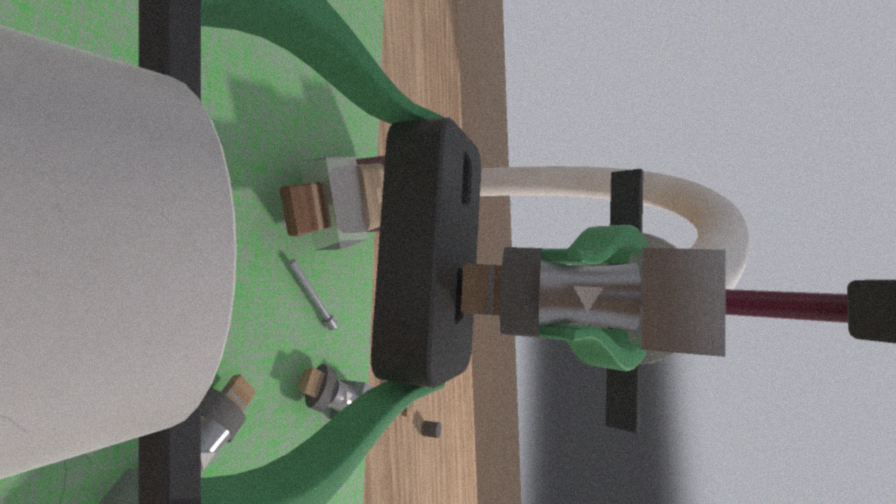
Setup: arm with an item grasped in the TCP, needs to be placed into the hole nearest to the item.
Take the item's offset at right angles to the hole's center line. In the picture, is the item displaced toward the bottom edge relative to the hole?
No
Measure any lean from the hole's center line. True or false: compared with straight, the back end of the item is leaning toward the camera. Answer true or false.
false
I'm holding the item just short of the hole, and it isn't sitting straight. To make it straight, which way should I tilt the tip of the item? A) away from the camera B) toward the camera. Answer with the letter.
A
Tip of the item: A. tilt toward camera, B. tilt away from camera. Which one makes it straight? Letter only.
B
